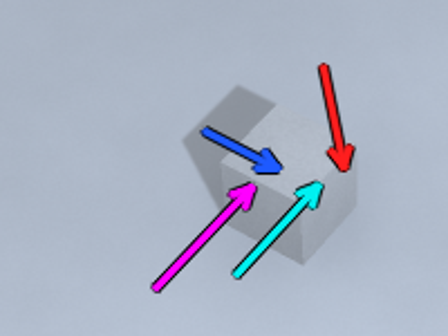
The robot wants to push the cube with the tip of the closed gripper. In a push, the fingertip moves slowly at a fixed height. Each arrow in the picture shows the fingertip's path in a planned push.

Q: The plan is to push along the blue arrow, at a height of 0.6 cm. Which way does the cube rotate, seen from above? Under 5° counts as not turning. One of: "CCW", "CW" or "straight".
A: CW
